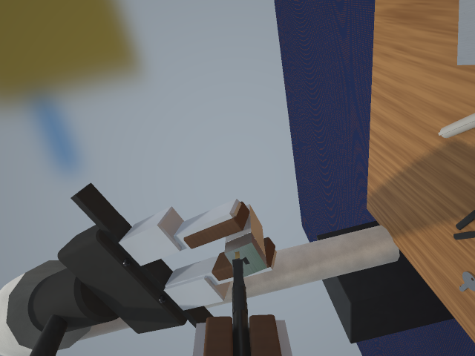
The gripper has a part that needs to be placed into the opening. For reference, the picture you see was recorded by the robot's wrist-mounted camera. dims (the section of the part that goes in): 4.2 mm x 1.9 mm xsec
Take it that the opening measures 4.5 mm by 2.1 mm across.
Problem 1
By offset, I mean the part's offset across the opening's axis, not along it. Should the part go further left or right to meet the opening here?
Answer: right
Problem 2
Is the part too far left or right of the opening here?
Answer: left
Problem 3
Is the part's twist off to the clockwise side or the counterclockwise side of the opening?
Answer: clockwise
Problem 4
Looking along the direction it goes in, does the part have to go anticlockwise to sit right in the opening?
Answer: Yes
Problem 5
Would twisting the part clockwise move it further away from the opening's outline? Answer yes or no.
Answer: Yes
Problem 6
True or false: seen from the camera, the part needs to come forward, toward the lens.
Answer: False
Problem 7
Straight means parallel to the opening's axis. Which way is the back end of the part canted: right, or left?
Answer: It's canted right.
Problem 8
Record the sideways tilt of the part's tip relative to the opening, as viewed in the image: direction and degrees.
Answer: Left, 2°
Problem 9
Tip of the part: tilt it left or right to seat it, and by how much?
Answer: Right by 2°
